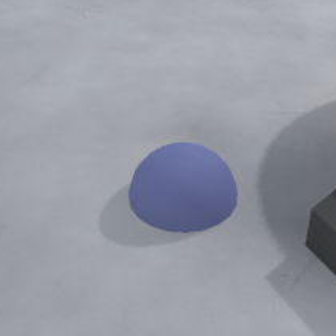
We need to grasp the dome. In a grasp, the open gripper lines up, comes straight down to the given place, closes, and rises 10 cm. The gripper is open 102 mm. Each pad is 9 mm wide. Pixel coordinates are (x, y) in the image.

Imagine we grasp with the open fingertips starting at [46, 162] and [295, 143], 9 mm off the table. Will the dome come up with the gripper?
No
